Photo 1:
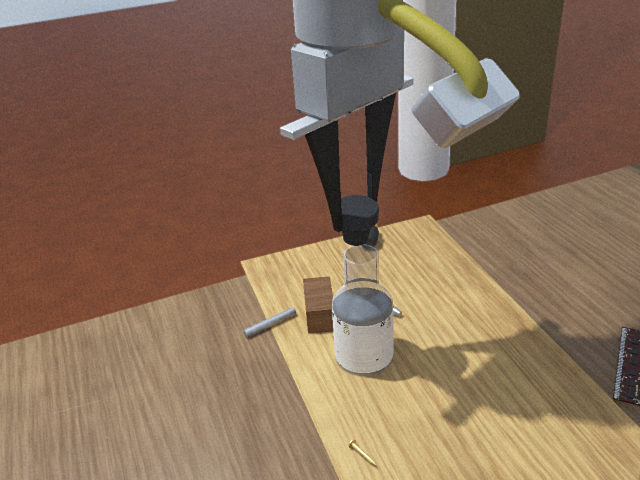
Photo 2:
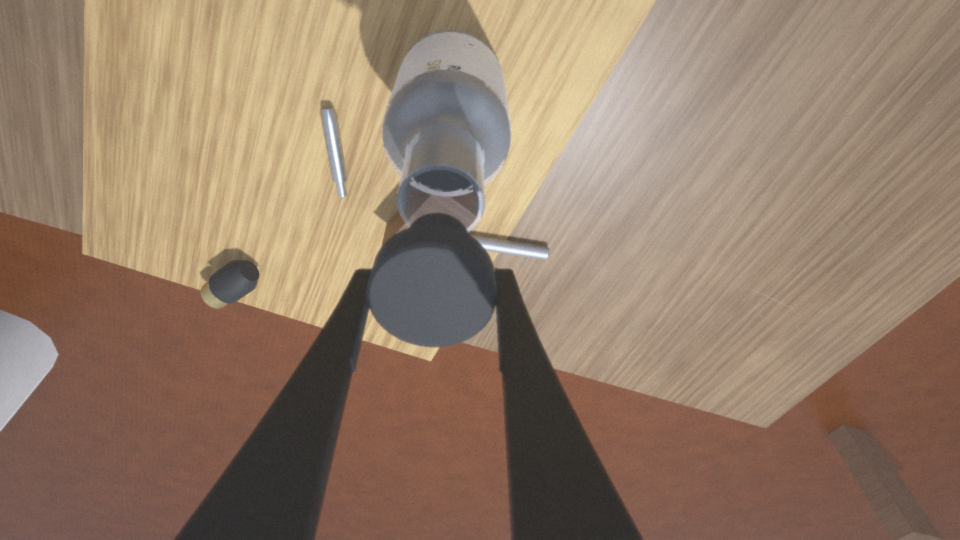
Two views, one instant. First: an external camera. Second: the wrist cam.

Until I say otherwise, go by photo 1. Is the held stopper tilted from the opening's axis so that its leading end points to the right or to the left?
Left
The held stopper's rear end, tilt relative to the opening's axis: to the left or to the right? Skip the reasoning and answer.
Right
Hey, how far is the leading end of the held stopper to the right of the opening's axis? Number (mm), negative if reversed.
-4
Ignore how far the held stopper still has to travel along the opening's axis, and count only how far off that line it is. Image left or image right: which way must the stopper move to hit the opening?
Image right
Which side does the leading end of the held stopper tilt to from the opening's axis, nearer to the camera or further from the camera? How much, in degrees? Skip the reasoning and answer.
Further, 4 deg
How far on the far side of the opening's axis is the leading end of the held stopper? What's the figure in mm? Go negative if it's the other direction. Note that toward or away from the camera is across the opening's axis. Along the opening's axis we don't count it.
5
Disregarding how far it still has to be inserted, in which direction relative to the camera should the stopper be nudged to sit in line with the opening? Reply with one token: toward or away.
toward
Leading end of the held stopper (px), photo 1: (355, 238)
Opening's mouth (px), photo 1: (360, 253)
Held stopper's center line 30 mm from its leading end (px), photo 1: (356, 208)
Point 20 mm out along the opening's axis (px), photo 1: (360, 233)
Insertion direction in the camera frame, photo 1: [0.06, 0.83, 0.55]
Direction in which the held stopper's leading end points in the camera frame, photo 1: [0.00, 0.80, 0.60]
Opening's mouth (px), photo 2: (440, 204)
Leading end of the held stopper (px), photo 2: (437, 241)
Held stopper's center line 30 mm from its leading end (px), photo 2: (432, 296)
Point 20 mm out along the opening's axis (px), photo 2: (437, 239)
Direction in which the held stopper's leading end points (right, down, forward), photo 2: [0.00, -0.54, 0.84]
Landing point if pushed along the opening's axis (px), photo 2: (439, 219)
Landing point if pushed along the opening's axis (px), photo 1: (356, 250)
